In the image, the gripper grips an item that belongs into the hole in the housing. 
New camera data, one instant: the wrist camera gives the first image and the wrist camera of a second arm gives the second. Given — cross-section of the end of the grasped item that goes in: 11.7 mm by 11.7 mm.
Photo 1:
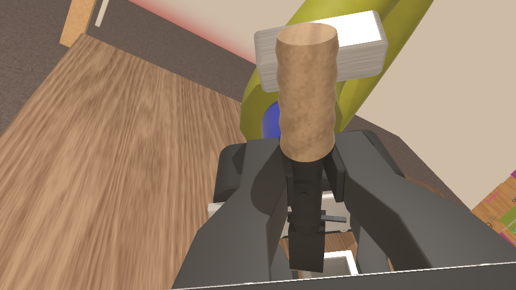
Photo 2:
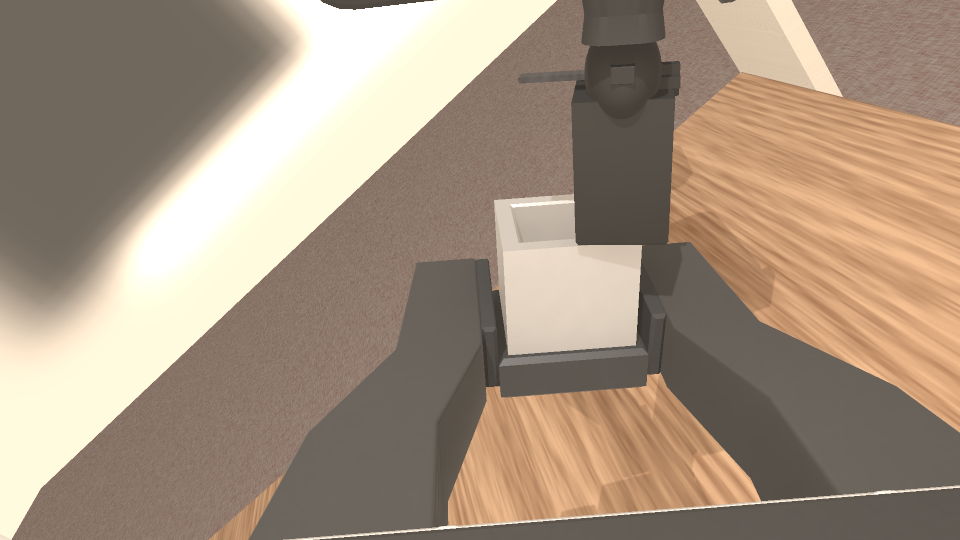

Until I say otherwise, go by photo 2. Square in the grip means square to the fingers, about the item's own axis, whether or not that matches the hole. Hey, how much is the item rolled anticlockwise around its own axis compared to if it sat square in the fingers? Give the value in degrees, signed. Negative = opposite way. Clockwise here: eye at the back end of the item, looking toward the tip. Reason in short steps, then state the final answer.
Across its tip, its midline runs from [580, 226] to [663, 225]
Square in the fingers, that would run from [581, 230] to [661, 220]
So it's rolled about 14° clockwise
So: -14
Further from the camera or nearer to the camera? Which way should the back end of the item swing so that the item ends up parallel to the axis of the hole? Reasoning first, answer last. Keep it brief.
If it were straight, the item would be seen about 66° from end-on
It's seen about 64° from end-on
Its back end leans 66 - 64 = 2° nearer to the camera, so its tip points further from the camera
So: further
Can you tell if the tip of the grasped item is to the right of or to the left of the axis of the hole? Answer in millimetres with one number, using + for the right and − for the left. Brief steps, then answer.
Tip at [621, 225], hole at [561, 218]
Gap along the axis ≈ 1.2 mm
Pushed straight in, it lands at [620, 233]
Its miss has a component of 59.4 px to the right
Scale that way ≈ 7.14 px/mm
Offset = 59.4 / 7.14 = 8.3 mm
So: 8.3
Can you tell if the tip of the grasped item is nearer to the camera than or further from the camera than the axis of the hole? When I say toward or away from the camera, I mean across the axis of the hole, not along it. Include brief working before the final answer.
Photo 2: tip at [621, 225], hole at [561, 218]
Photo 1: tip at [307, 258], hole at [330, 274]
Let g be the gap along the axis, d the offset away from photo 2's camera, and s the offset to the right in photo 2
s ≈ 8.3 mm
In photo 2 it looks -1.0 mm out along the axis: 0.92 g + 0.4 d - 0.02 s = -1.0
In photo 1 it looks 4.8 mm out along the axis: 0.59 g - 0.81 d = 4.8
Solving: g = 1.3 mm, d = -5.0 mm
So: nearer
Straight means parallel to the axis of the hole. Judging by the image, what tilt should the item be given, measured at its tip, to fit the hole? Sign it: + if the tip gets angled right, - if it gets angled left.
-2°
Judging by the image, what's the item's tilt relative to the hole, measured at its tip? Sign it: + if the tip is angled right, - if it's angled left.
2°
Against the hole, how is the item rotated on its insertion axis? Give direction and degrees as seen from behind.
Clockwise 14°
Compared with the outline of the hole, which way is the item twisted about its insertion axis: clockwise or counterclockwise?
It's twisted clockwise.
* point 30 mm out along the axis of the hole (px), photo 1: [330, 211]
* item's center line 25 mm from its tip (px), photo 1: [307, 206]
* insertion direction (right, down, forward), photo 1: [0.12, 0.83, 0.54]
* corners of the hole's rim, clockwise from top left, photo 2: [512, 205], [597, 198], [617, 234], [521, 241]
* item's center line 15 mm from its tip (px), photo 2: [622, 118]
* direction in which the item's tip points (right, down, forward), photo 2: [0.10, 0.86, 0.49]
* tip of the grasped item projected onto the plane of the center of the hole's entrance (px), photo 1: [307, 260]
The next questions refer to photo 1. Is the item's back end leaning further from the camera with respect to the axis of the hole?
yes
